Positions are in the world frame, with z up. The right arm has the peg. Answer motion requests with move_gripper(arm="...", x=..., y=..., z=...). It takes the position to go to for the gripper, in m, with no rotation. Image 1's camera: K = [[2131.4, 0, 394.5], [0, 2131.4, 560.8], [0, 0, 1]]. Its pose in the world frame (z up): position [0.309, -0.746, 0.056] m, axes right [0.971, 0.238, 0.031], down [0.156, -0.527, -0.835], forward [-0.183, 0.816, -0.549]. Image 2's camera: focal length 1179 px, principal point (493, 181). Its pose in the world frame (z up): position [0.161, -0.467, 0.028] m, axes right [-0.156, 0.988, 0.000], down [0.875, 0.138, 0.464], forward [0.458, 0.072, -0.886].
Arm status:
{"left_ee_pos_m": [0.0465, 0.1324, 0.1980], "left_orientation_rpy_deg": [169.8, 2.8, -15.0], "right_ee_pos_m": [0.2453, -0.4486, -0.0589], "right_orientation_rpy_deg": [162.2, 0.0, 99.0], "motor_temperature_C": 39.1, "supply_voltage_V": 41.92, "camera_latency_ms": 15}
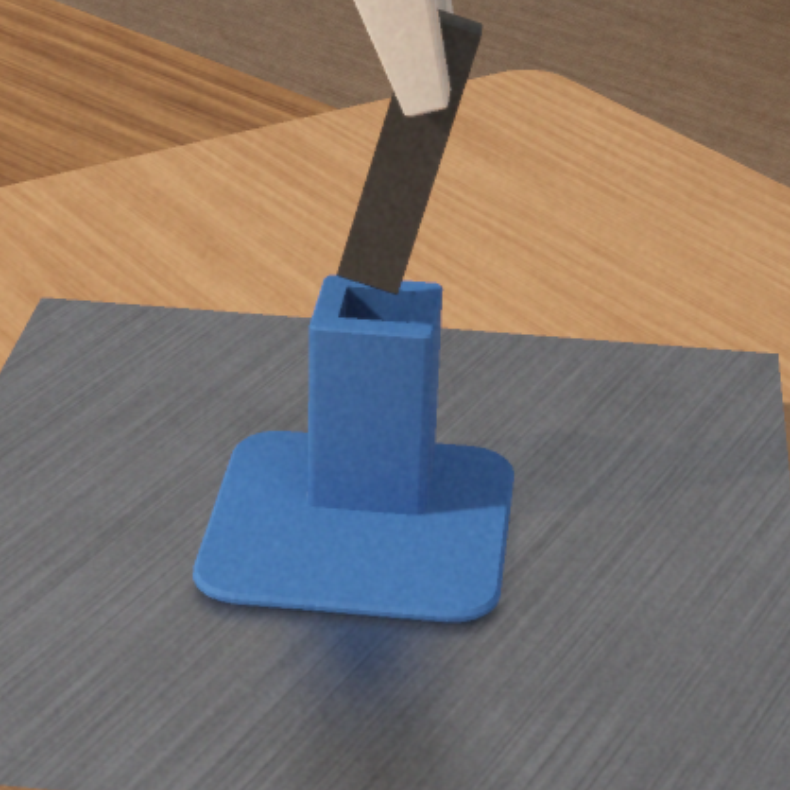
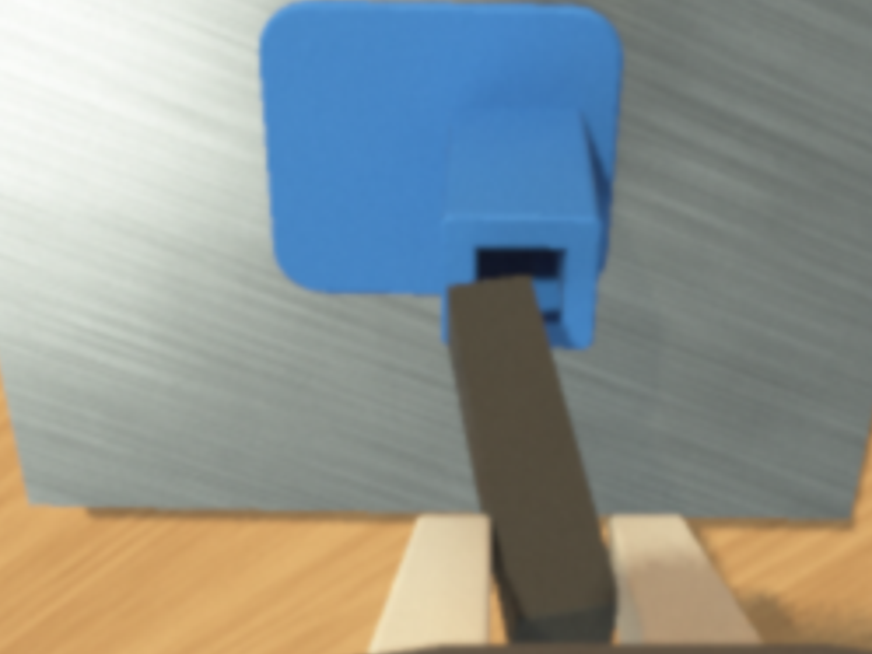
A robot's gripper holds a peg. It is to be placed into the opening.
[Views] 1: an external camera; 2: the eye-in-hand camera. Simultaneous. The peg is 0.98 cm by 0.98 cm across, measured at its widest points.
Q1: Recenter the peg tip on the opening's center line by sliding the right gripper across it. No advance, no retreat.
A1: move_gripper(arm="right", x=0.2458, y=-0.4446, z=-0.0589)

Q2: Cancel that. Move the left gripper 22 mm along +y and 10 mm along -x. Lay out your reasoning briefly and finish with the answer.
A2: Now at [0.0465, 0.1324, 0.1980]
Move by [-0.0100, 0.0220, 0.0000]
x: 0.0465 - 0.0100 = 0.0365
y: 0.1324 + 0.0220 = 0.1544
z: 0.1980 + 0.0000 = 0.1980
So: move_gripper(arm="left", x=0.0365, y=0.1544, z=0.1980)
